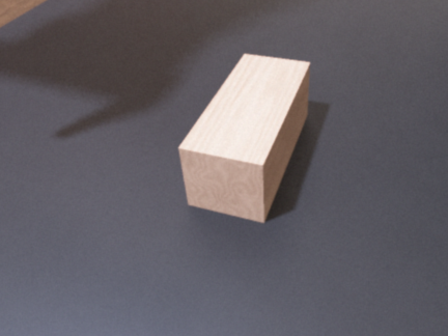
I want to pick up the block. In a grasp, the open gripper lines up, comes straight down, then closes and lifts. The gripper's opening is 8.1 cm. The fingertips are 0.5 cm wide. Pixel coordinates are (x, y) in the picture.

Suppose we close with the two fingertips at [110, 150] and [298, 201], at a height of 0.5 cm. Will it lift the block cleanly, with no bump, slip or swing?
Yes.
